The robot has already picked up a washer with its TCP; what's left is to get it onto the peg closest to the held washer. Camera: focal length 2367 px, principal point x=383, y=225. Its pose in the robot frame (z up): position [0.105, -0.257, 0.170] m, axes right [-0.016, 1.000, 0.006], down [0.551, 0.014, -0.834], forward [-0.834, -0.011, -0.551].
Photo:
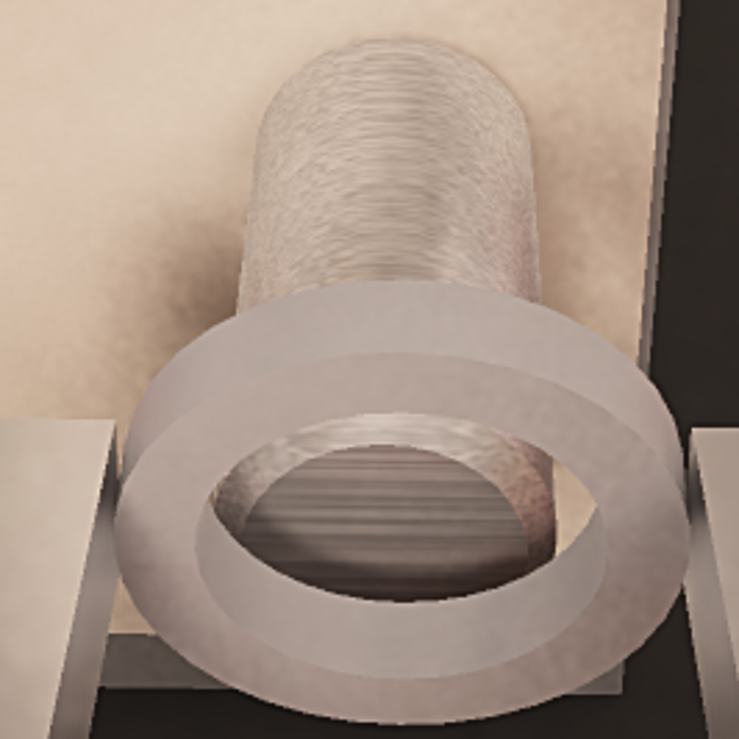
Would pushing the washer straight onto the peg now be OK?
Not yet. Tilt the washer's tail end 9.2° nearer to the camera, pivoting on its leading end. Shift the washer 1.1 mm to the left and 13.9 mm further from the camera. Then slide it straight on.
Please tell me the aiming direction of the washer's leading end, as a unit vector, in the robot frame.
[-0.99, 0.00, 0.16]
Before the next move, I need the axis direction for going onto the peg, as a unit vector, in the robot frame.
[-1.00, 0.00, 0.00]
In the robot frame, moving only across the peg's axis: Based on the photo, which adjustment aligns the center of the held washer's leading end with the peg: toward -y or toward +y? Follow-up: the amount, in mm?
-y, 1.2 mm
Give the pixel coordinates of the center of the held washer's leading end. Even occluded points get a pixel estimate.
x=402, y=476
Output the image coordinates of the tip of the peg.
x=383, y=557
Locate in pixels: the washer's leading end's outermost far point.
x=398, y=648
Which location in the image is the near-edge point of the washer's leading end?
x=407, y=276
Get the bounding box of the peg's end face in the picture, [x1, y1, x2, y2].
[240, 445, 527, 662]
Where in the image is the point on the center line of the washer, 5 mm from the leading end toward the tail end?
x=401, y=542
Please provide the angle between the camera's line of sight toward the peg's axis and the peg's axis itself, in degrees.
41.5°
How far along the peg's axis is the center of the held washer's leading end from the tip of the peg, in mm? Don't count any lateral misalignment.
8.6 mm
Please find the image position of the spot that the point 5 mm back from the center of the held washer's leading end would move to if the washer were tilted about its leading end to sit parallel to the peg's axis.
x=401, y=532
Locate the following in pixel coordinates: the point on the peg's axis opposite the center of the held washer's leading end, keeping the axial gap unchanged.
x=381, y=648
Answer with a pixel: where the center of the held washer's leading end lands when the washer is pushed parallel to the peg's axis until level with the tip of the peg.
x=404, y=389
